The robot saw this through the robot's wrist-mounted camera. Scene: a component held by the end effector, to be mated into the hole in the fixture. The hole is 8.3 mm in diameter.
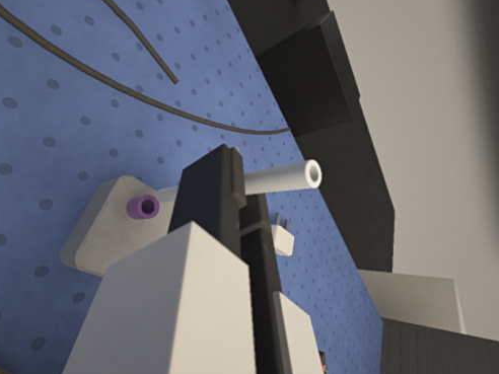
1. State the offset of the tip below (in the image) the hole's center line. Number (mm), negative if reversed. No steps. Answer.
-4.8

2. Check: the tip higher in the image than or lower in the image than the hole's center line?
Higher

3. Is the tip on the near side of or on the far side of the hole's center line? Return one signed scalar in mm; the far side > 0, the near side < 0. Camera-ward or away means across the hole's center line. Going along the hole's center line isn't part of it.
3.9

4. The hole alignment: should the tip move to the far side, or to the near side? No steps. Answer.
Near side

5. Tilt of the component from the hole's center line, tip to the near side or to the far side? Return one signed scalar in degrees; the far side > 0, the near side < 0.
7.0

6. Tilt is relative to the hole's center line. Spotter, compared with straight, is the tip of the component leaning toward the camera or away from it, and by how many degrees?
Away from the camera, 7.0°

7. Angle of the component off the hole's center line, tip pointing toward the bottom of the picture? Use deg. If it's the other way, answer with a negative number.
-1.1
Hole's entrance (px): (148, 206)
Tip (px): (162, 195)
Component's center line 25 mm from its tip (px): (185, 192)
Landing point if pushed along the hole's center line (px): (153, 197)
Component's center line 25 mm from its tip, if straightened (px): (190, 190)
